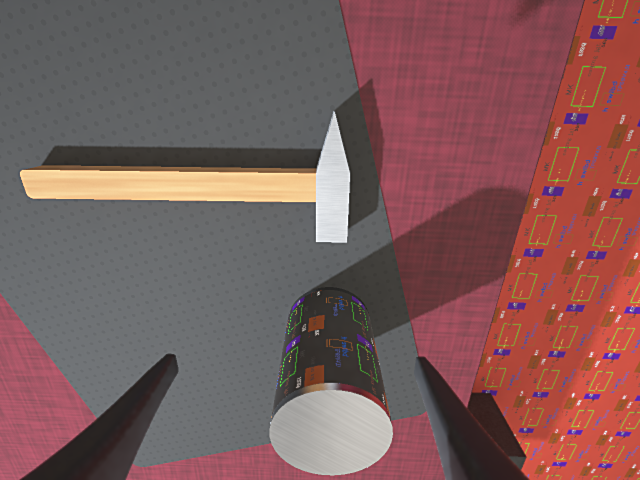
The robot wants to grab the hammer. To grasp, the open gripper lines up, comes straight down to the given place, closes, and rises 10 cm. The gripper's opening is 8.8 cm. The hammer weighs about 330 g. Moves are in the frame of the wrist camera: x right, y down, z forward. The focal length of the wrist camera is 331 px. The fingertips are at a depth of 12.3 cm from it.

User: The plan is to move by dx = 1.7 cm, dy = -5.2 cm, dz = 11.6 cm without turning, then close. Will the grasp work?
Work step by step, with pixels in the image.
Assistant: Open fingertips: (269, 231) and (391, 232)
Their height above the table: 2.6 cm
Way in: clear.
Between the pads: nothing. They close 0.3 cm short of it.
Answer: No.

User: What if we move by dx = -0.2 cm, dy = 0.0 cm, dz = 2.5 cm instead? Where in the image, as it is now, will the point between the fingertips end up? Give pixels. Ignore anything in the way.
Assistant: (295, 342)

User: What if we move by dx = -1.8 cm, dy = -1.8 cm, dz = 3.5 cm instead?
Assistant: (263, 298)
